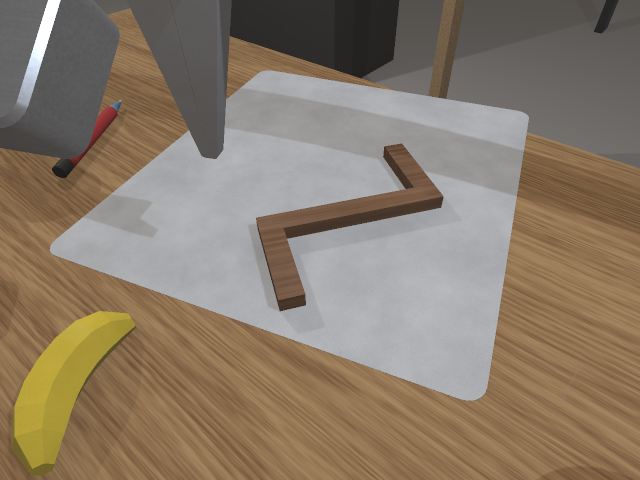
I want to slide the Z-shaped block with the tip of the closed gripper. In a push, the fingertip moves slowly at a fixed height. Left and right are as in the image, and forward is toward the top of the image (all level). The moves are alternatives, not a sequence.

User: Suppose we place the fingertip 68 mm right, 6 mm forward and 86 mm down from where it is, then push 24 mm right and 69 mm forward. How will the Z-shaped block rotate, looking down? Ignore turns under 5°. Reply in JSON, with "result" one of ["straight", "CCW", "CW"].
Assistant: {"result": "straight"}

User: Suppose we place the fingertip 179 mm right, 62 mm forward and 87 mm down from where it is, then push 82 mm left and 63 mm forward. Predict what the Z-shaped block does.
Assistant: It slides, and turns counterclockwise by about 25° (seen from above).

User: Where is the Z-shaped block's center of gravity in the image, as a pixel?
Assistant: (351, 212)
